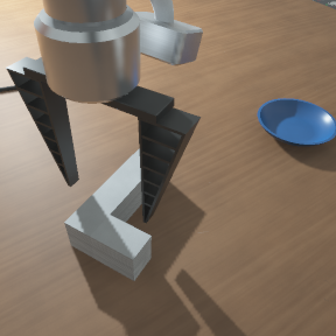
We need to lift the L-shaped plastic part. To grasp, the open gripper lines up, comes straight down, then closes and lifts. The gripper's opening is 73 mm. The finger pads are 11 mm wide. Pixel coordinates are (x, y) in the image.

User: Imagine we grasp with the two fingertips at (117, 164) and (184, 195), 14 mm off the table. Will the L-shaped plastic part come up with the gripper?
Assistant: Yes
